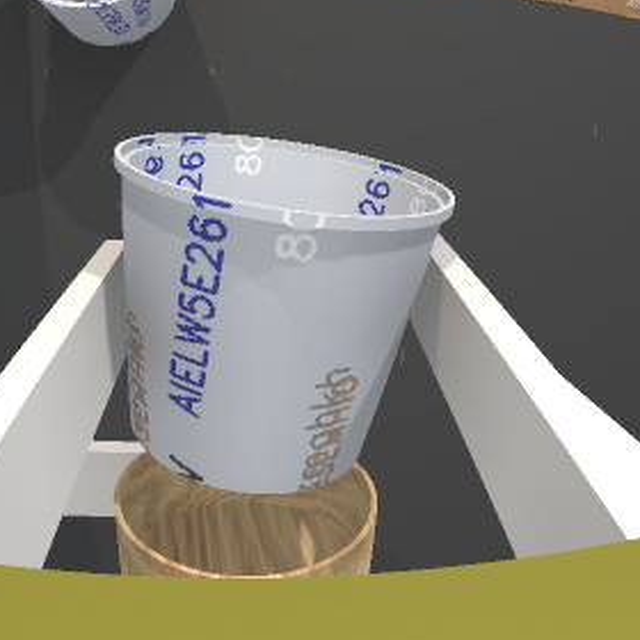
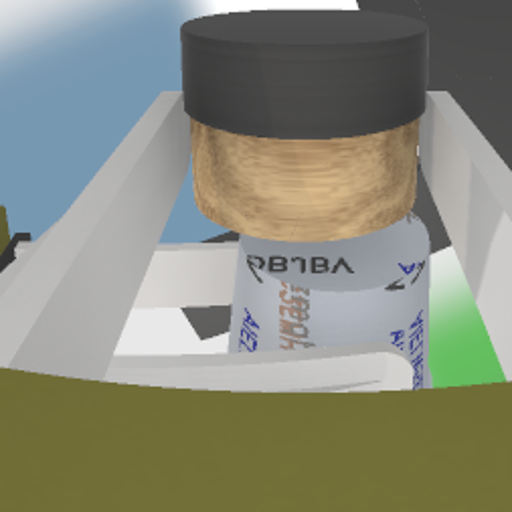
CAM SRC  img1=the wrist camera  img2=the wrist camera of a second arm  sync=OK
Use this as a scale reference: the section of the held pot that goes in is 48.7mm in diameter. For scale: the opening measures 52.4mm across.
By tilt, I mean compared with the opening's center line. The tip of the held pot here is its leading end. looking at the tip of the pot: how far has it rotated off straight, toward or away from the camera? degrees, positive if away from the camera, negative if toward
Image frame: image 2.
-7°

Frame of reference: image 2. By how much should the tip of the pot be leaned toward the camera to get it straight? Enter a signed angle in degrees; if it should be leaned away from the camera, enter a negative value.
-7°

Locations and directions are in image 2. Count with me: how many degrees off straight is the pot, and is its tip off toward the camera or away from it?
7 degrees, toward the camera.

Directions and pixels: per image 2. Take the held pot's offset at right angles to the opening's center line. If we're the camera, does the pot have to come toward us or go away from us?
toward us

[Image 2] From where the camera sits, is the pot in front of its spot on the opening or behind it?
behind

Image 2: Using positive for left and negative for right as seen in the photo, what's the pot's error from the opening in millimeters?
-7.7 mm
